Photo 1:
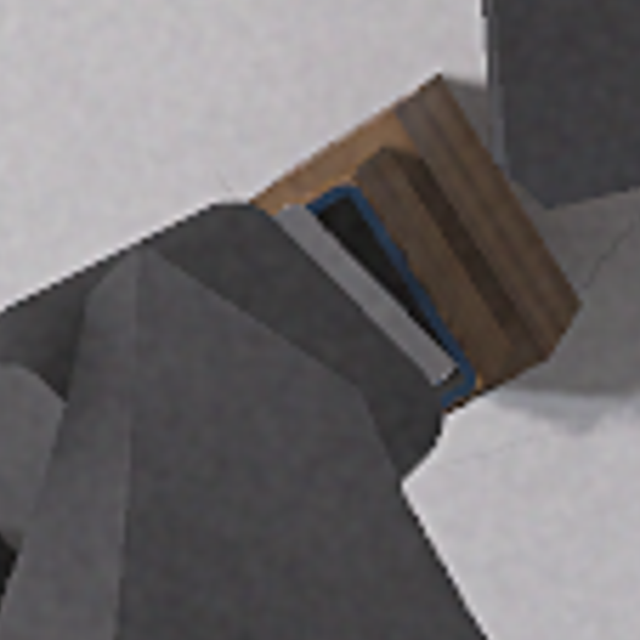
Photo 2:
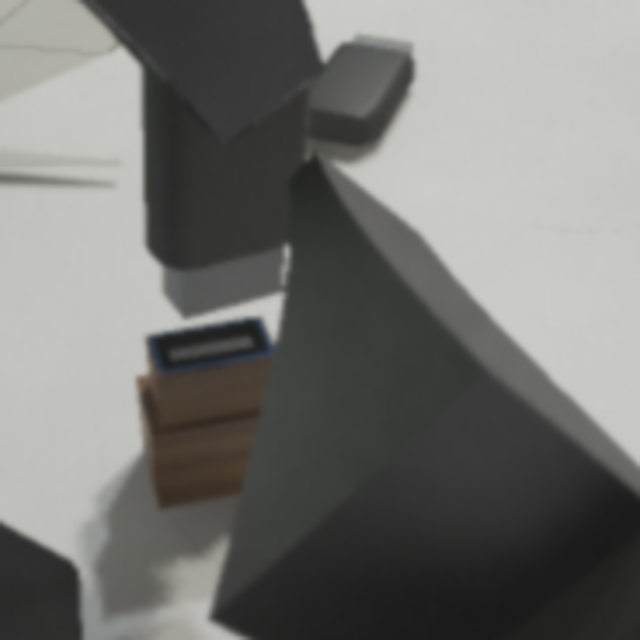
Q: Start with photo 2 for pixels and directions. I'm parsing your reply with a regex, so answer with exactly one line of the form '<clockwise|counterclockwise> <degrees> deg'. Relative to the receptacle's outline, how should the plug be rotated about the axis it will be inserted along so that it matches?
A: clockwise 14 deg

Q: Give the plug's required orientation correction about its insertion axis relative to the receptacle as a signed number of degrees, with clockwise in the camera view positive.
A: 14°

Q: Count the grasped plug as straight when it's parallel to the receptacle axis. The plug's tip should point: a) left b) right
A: b

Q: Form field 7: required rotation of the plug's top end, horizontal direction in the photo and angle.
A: Left, 3°

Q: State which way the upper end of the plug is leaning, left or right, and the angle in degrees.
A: Right, 3 degrees

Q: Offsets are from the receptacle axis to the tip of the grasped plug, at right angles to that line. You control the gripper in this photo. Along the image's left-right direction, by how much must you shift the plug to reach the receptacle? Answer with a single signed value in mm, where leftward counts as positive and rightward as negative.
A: +2.1 mm

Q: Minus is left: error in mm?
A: 2.1 mm

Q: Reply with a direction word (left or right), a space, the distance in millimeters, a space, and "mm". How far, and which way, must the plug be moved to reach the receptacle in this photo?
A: left 2.1 mm

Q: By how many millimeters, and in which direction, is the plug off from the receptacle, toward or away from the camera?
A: 2.3 mm toward the camera

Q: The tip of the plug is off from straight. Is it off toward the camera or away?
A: toward

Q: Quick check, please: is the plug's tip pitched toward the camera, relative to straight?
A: Yes
